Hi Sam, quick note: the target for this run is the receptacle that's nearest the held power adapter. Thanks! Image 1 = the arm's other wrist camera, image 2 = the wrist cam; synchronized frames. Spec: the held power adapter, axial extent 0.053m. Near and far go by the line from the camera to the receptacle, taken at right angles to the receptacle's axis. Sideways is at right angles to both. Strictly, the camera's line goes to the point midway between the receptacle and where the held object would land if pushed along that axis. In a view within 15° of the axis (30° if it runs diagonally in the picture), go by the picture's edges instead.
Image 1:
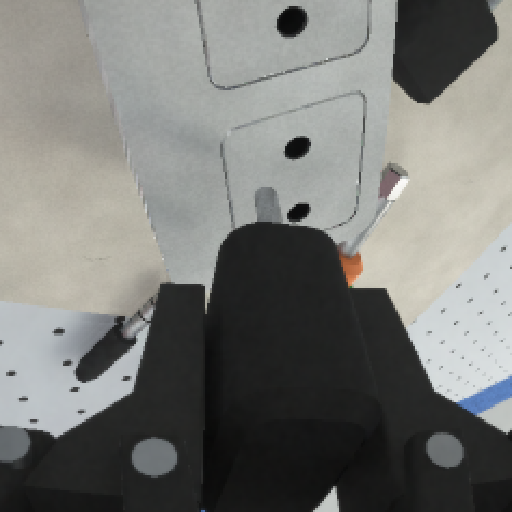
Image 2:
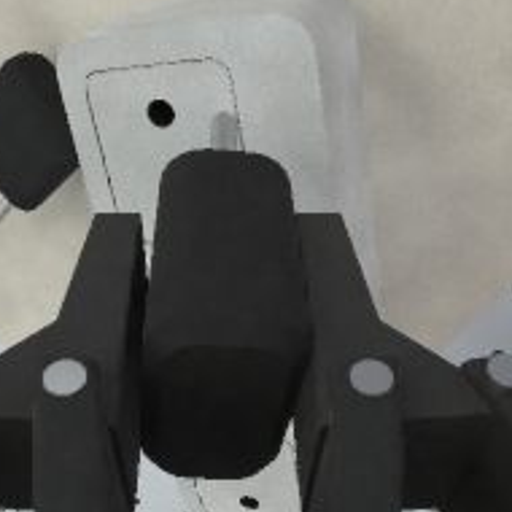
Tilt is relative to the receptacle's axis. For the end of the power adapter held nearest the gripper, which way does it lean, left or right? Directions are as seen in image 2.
right
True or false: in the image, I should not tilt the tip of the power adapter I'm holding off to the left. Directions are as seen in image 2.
True
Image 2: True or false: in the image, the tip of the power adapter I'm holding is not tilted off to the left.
False
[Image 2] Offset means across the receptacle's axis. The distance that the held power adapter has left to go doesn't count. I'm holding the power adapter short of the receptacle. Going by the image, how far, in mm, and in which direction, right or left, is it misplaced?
7.6 mm, right
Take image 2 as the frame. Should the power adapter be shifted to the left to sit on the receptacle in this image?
Yes
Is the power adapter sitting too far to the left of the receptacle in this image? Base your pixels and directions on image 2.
No
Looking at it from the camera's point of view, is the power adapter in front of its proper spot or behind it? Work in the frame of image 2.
front
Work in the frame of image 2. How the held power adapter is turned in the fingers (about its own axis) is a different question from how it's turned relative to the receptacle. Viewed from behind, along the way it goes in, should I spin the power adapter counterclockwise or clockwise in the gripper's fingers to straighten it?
counterclockwise
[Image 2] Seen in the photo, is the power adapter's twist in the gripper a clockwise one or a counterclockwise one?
It's a clockwise twist.
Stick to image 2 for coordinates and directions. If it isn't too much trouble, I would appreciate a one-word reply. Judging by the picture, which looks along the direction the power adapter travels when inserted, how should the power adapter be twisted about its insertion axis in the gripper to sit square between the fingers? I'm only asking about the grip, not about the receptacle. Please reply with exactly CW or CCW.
CCW
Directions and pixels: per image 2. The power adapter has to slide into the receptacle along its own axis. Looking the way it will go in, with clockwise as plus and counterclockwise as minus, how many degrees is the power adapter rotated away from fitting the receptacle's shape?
+18°
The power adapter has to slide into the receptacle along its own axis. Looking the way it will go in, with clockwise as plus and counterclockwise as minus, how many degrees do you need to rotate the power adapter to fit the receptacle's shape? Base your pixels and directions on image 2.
-18°
